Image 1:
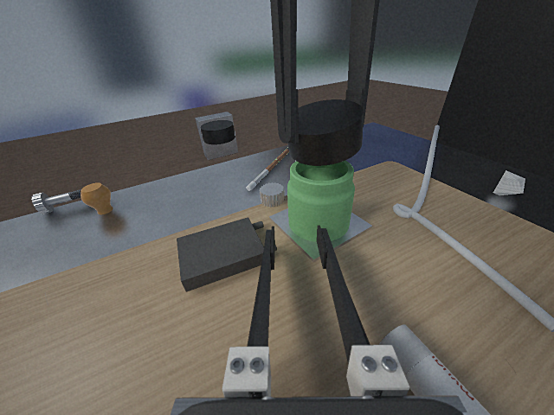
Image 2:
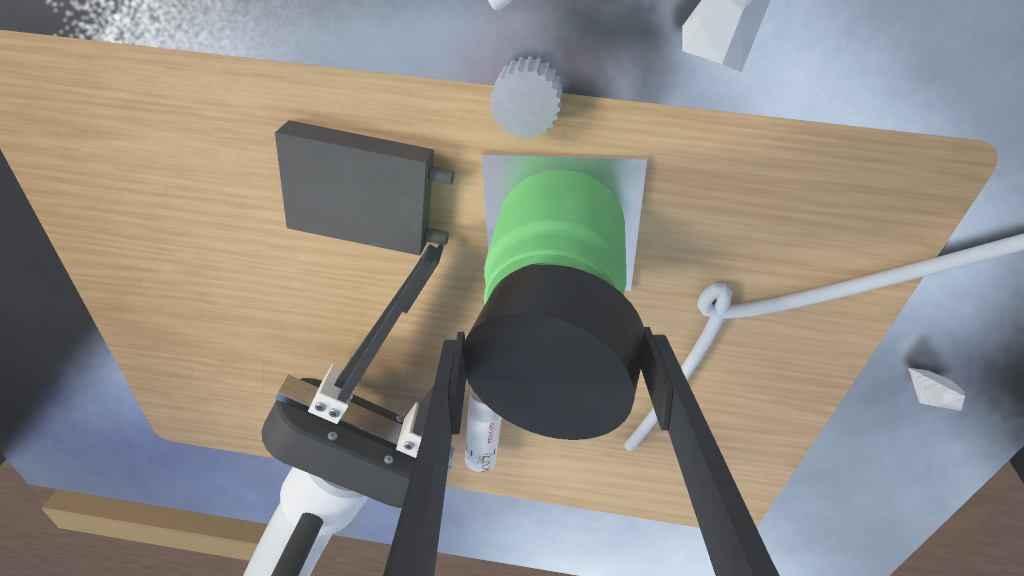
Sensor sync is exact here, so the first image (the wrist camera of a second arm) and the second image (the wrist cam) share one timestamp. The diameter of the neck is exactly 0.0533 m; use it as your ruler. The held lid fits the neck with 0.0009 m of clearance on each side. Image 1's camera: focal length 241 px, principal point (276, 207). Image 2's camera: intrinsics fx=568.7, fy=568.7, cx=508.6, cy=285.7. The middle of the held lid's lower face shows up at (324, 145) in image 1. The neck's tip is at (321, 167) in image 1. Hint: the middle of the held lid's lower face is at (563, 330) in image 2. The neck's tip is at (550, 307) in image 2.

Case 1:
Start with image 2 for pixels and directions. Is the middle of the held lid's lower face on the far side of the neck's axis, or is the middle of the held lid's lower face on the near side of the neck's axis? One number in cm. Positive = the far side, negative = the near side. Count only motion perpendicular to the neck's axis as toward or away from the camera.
-0.45
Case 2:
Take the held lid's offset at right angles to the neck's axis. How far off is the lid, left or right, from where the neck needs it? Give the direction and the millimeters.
5.7 mm right
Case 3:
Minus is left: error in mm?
5.7 mm
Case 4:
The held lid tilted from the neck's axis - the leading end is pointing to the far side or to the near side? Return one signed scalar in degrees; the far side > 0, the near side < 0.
-1
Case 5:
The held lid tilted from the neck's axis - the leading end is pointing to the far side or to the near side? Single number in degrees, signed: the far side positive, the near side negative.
-1
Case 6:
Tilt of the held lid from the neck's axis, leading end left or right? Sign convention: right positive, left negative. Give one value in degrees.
+11
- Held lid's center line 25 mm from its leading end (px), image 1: (321, 116)
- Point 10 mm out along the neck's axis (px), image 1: (321, 156)
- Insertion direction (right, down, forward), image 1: [0.06, 0.80, 0.59]
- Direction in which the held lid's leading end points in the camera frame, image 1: [0.21, 0.72, 0.67]
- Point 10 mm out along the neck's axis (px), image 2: (548, 324)
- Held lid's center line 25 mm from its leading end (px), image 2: (544, 380)
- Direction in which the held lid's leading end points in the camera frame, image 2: [0.32, -0.61, 0.73]
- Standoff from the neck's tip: 1.69 cm
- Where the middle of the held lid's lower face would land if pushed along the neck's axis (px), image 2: (566, 300)
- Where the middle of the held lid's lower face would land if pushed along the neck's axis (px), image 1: (323, 164)
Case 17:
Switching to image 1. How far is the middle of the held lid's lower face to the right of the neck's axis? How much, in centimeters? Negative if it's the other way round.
+0.16
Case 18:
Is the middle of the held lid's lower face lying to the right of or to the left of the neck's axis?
Right
